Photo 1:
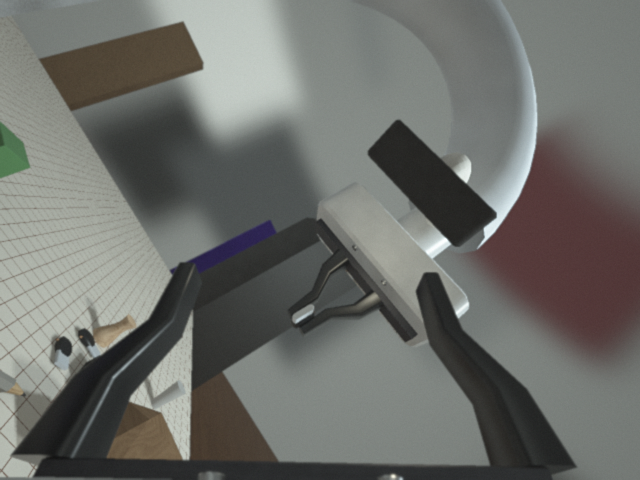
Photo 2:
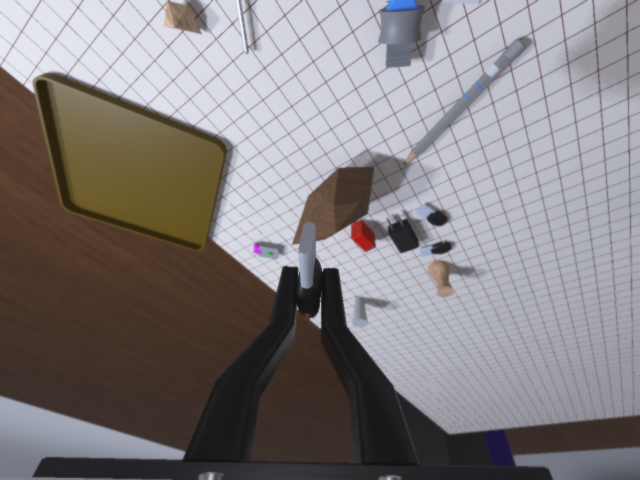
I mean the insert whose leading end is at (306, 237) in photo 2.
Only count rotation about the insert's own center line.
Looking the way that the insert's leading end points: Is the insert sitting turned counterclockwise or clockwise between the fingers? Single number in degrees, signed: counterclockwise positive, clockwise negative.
4
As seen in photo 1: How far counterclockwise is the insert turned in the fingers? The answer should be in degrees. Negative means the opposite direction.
-4
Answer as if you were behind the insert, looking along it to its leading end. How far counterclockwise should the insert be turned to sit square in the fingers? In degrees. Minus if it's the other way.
-4
